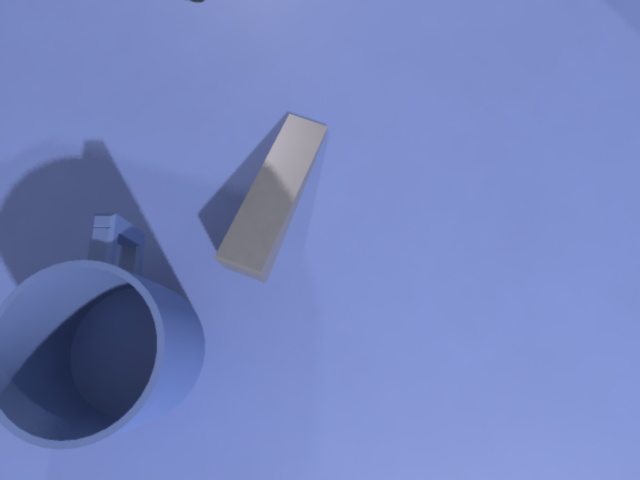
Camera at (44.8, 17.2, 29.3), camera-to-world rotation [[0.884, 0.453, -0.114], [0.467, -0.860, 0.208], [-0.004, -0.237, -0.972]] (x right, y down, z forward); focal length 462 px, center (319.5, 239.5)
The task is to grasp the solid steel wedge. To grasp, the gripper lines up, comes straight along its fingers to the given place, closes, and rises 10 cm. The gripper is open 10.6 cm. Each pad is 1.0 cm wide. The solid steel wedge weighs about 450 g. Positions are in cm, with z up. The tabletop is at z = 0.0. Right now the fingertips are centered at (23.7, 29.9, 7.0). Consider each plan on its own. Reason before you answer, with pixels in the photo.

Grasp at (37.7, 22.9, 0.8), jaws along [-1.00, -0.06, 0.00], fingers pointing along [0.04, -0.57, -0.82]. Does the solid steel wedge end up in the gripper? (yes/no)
Open fingertips: (192, 187) and (341, 251)
Their height above the table: 0.8 cm
Way in: clear.
The fingers overlap it by 1.8 cm from their tips.
Width at the pads: 2.8 cm
Once gripped, the pads press on it head-on.
Weight: about 450 g
Center of mass: (267, 212)
The pads can hold that.
Answer: yes

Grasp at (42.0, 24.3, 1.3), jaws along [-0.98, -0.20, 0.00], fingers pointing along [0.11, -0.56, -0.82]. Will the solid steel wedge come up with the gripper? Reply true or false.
Open fingertips: (254, 205) and (417, 251)
Their height above the table: 1.3 cm
Way in: a finger hits the solid steel wedge at (255, 187).
Answer: false
